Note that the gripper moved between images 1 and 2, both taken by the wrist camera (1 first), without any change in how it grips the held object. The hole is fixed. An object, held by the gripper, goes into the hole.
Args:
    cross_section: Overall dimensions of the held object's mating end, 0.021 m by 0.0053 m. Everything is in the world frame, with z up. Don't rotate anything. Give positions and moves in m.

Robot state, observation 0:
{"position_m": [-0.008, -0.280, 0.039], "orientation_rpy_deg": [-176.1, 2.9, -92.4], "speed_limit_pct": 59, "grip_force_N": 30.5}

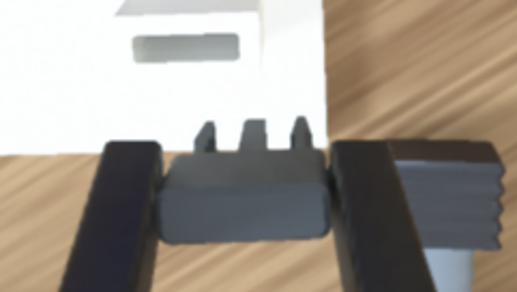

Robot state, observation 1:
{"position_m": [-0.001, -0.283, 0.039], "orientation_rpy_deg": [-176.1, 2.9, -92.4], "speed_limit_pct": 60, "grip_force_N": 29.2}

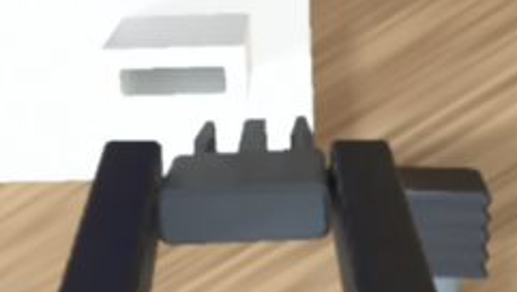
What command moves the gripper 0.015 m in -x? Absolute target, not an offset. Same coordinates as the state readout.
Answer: [-0.016, -0.283, 0.039]
